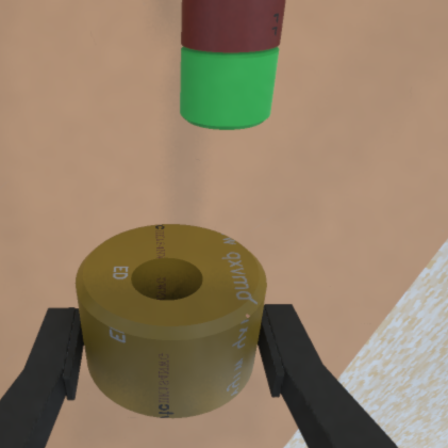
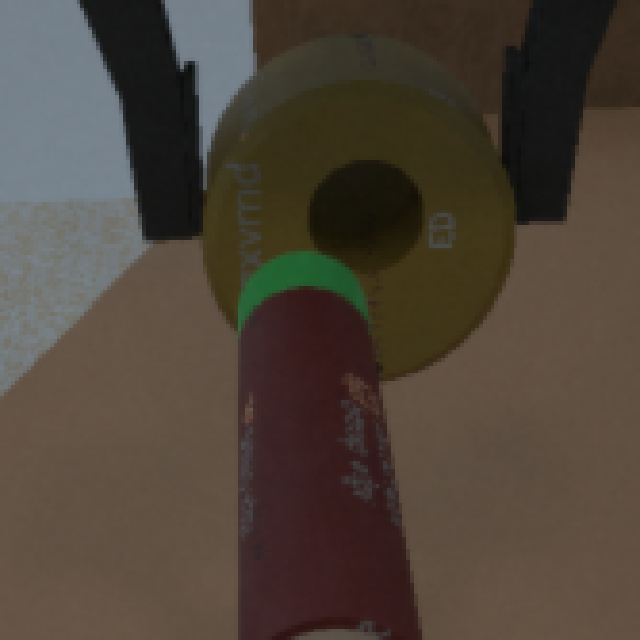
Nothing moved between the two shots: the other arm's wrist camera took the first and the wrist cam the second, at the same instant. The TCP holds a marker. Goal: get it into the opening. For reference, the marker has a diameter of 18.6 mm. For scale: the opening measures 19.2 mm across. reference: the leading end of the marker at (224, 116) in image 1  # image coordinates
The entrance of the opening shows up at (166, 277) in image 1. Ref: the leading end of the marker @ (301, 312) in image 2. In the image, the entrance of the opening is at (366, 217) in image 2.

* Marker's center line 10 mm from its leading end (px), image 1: (228, 64)
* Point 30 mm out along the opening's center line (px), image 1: (166, 170)
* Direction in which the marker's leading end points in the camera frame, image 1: [0.02, 0.79, 0.61]
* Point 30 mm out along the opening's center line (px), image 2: (378, 285)
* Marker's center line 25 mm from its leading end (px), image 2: (307, 385)
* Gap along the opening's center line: 42 mm
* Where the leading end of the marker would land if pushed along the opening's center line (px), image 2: (293, 213)
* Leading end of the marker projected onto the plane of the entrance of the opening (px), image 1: (211, 280)

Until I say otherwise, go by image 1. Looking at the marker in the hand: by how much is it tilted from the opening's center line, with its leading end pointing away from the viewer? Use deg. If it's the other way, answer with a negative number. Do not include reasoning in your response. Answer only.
0

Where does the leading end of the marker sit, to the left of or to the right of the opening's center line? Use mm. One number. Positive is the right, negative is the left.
12

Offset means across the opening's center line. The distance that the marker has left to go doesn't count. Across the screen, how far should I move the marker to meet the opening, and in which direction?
12 mm to the left
